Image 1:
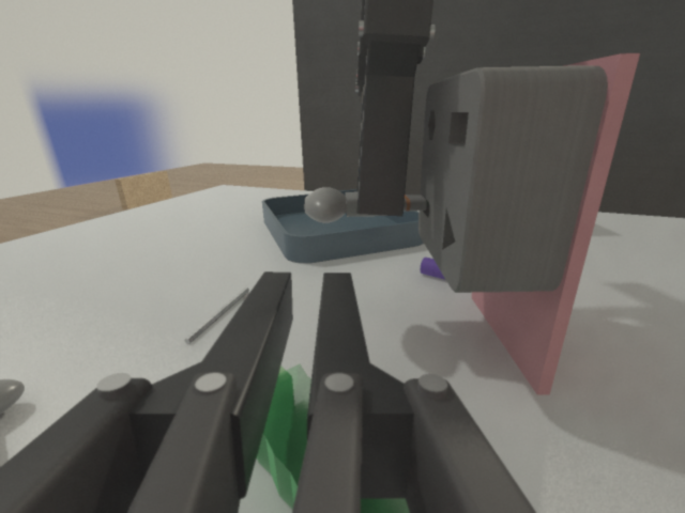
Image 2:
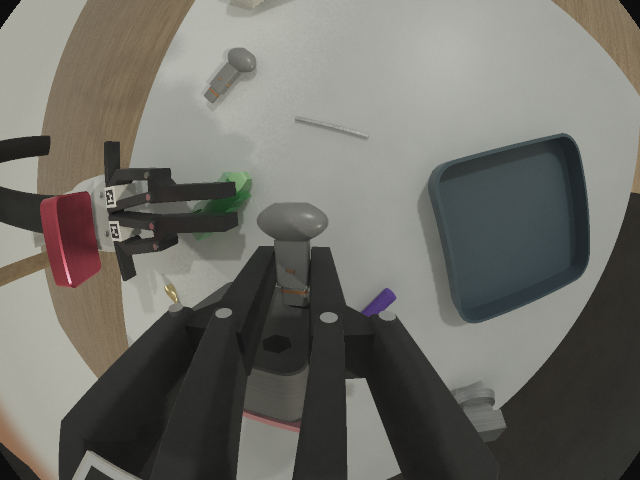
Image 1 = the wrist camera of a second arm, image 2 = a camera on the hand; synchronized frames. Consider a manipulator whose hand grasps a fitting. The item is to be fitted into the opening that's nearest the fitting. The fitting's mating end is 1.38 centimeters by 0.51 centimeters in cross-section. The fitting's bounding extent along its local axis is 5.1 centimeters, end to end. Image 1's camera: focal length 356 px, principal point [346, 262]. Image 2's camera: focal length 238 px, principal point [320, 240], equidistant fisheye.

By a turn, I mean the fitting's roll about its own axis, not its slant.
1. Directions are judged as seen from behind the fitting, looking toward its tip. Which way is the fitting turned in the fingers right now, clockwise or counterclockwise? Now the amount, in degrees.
Clockwise, 13°
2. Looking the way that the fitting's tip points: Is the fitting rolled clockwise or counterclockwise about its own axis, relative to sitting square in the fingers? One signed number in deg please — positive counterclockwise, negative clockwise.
-13
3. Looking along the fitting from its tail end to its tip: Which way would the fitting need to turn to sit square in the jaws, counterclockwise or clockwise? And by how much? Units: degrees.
Counterclockwise, 13°
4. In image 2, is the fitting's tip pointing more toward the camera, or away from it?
Away
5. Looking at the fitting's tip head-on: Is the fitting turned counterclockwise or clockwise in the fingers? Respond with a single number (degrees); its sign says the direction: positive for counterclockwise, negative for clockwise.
13
